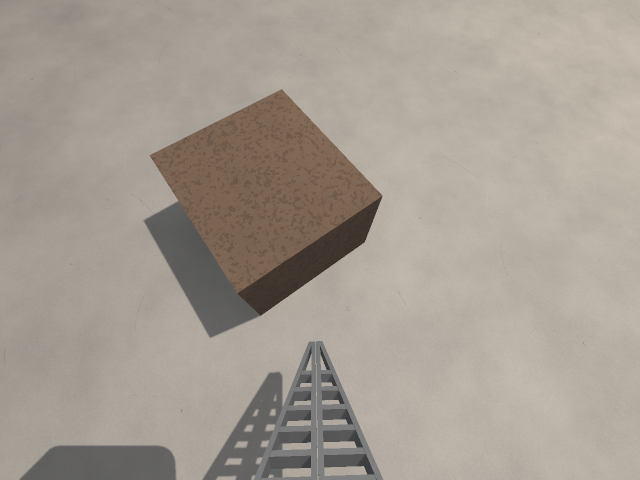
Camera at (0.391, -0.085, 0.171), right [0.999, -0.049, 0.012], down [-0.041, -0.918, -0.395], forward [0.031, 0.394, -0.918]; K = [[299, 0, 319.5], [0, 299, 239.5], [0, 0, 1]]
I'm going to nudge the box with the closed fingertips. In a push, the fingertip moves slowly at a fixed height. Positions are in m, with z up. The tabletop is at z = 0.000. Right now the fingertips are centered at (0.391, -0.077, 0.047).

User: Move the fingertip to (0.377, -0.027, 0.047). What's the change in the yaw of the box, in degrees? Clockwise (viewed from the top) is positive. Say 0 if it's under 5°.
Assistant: 0

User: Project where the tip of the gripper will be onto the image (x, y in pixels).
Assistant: (279, 231)

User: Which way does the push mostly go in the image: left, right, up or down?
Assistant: up

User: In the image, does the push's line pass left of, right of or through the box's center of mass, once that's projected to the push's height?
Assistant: Through it
